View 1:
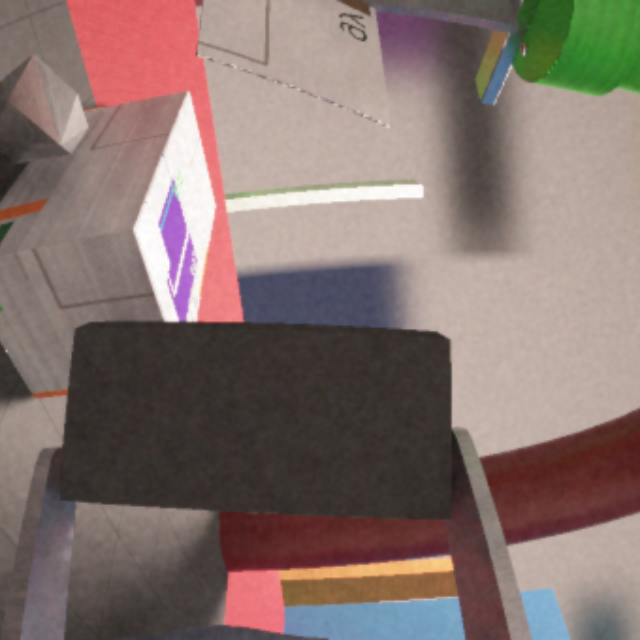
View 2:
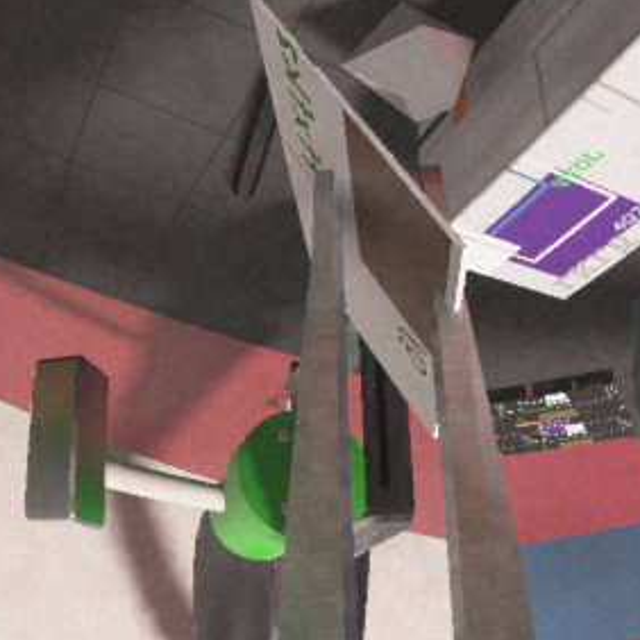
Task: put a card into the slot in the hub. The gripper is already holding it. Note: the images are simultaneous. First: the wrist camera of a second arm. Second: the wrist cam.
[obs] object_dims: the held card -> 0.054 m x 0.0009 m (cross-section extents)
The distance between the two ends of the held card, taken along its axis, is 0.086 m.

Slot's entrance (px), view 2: x=380, y=399
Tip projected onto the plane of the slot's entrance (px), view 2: x=379, y=414
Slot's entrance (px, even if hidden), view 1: x=271, y=329
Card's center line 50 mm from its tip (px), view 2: x=357, y=238
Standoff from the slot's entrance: 63.1 mm
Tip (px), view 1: x=300, y=90
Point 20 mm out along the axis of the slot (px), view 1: x=275, y=241
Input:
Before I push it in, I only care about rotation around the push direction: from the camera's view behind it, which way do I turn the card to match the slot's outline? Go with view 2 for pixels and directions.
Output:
Clockwise
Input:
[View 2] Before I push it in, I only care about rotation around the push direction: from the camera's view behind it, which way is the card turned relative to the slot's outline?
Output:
Counterclockwise
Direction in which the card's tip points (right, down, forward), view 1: [-0.03, 0.99, -0.12]
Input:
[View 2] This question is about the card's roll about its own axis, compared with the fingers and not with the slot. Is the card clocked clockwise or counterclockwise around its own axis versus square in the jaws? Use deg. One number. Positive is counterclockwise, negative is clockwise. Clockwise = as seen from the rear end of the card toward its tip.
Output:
30
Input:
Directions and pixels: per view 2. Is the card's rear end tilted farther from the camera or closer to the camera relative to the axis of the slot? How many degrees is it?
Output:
Farther, 1°
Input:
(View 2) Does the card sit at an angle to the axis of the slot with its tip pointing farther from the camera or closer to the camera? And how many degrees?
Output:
Closer, 1°
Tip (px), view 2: x=370, y=345
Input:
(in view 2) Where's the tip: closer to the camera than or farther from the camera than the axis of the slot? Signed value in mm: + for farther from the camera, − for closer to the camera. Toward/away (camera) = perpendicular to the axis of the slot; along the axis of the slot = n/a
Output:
-4.8
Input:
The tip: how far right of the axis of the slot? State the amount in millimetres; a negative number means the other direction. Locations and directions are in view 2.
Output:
-0.8
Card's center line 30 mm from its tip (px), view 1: x=298, y=15
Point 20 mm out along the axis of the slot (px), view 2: x=378, y=380
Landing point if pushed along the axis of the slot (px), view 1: x=295, y=329
